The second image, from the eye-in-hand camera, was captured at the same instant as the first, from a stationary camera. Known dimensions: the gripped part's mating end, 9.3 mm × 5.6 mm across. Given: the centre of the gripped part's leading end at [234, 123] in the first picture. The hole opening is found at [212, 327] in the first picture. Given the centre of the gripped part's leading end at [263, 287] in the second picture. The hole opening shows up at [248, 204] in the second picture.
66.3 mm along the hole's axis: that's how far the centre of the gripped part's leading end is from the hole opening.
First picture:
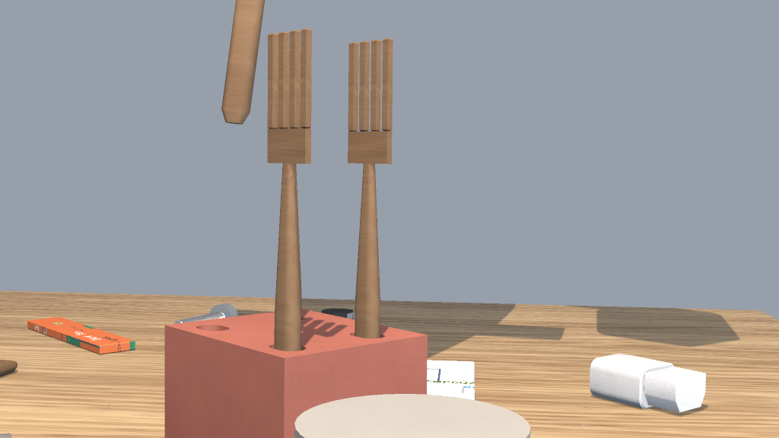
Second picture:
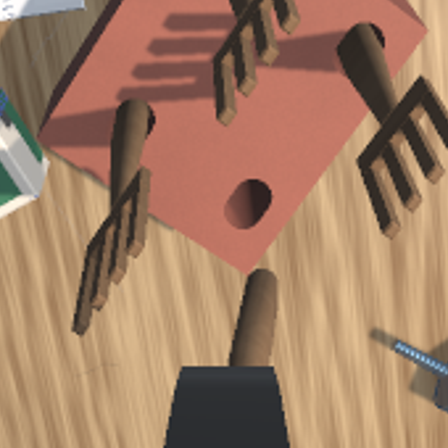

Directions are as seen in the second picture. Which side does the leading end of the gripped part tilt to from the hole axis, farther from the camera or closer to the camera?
Farther
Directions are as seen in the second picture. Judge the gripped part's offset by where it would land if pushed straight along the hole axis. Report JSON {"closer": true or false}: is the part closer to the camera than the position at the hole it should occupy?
{"closer": true}
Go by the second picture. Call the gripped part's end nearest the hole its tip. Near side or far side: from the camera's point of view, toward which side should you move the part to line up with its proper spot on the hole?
Far side
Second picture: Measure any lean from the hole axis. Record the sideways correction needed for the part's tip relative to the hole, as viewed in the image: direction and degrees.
Left, 5°
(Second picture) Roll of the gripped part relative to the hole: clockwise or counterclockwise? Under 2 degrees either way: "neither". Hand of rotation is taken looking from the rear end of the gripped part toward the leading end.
Counterclockwise
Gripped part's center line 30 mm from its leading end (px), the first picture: [246, 30]
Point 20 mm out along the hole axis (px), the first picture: [212, 266]
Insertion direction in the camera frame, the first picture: [-0.01, 1.00, 0.06]
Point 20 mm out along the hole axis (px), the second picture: [251, 235]
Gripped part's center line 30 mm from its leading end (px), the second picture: [253, 342]
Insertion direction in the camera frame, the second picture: [-0.05, -0.50, 0.86]
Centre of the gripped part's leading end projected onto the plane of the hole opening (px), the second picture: [249, 172]
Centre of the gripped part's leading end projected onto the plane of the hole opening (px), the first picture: [233, 329]
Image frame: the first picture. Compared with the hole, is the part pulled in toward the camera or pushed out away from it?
Pulled in
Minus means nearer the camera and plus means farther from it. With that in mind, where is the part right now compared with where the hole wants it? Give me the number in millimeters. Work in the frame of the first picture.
-3.0 mm
